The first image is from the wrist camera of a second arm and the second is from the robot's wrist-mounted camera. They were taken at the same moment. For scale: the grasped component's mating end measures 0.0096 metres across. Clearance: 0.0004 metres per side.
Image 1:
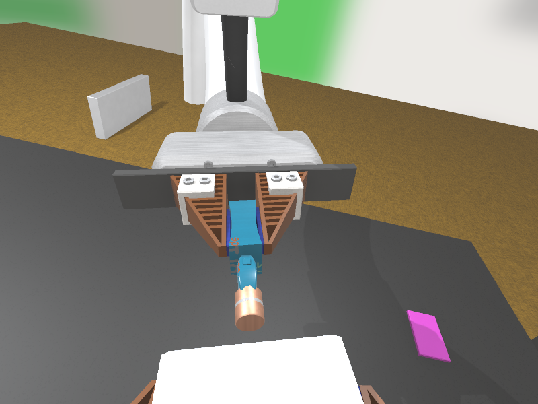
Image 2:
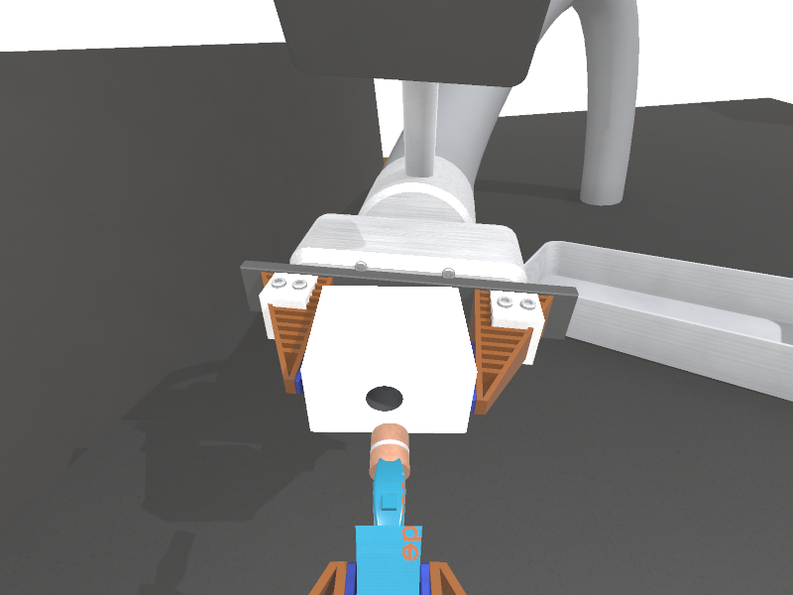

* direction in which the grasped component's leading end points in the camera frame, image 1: [0.12, 0.57, -0.82]
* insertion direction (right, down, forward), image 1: [0.12, 0.57, -0.82]
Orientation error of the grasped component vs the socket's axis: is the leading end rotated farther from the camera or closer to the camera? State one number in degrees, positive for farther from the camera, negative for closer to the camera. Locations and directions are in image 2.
0
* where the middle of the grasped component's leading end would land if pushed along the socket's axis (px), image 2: (390,400)
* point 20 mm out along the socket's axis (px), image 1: (253,297)
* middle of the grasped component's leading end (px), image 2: (390,434)
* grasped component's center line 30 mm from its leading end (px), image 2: (388,562)
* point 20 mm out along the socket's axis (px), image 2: (382,464)
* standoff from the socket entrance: 11 mm
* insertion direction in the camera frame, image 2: [0.00, -0.57, 0.82]
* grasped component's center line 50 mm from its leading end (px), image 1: (243,224)
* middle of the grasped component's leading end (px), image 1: (250,323)
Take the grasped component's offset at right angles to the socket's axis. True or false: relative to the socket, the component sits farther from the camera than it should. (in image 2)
True
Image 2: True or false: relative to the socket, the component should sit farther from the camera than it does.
False
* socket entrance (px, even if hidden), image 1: (258,356)
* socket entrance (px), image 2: (384,399)
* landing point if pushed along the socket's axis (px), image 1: (252,358)
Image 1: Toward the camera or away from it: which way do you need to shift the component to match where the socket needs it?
Toward
